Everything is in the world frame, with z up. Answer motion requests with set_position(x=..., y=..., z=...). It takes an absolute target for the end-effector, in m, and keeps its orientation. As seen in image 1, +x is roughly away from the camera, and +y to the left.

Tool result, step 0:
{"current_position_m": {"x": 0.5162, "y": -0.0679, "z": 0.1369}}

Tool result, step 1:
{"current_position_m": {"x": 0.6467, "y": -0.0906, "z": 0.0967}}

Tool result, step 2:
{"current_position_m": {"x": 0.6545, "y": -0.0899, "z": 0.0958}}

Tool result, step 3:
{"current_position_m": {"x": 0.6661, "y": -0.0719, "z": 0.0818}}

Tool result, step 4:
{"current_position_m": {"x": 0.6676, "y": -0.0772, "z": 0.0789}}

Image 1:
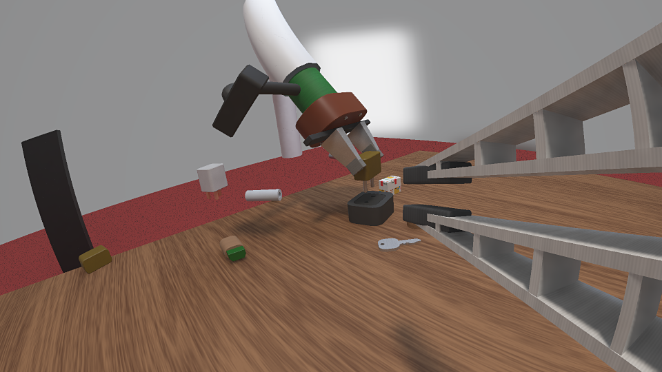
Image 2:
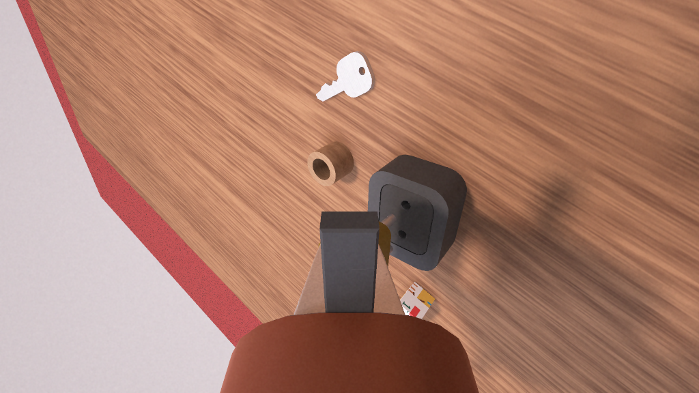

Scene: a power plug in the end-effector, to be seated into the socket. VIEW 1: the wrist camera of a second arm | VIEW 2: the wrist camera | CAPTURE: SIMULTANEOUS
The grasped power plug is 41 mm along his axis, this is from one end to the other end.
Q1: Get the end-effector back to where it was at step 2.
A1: set_position(x=0.6545, y=-0.0899, z=0.0958)

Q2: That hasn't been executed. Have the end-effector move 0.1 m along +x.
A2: set_position(x=0.7676, y=-0.0772, z=0.0789)
